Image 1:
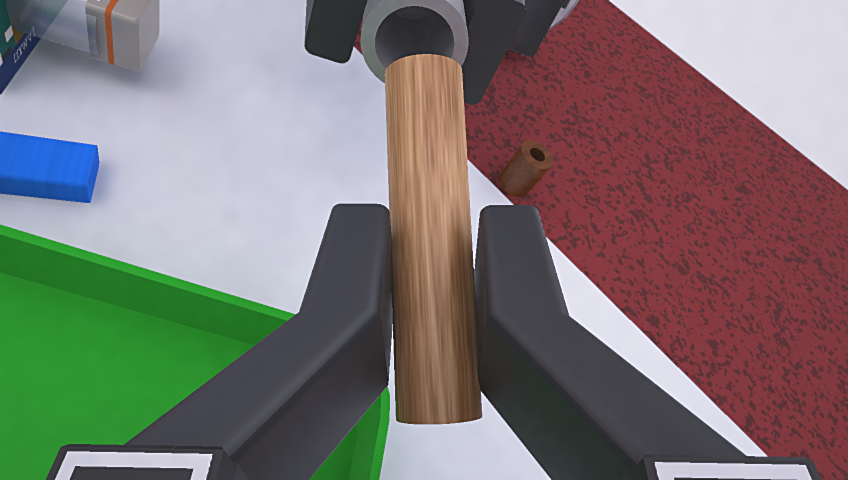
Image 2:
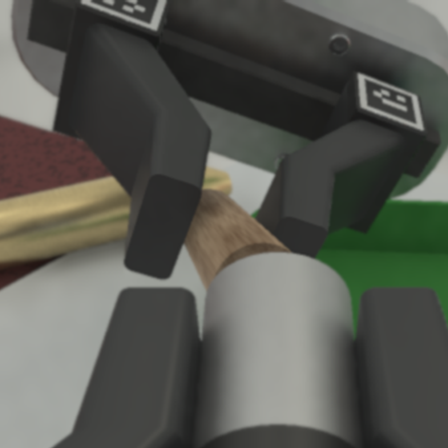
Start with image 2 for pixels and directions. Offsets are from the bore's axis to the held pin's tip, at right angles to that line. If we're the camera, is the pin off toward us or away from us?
away from us

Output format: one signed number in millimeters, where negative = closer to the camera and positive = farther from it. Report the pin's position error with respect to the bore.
2.1

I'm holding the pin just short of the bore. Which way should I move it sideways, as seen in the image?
Right.

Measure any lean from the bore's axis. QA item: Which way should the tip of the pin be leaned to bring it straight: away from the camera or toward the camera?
The tip should be leaned 30° away from the camera.

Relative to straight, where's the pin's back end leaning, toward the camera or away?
It's leaning away from the camera.

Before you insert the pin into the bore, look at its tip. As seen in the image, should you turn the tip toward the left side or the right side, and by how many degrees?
The left side, 12 degrees

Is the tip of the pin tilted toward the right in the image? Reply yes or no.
yes
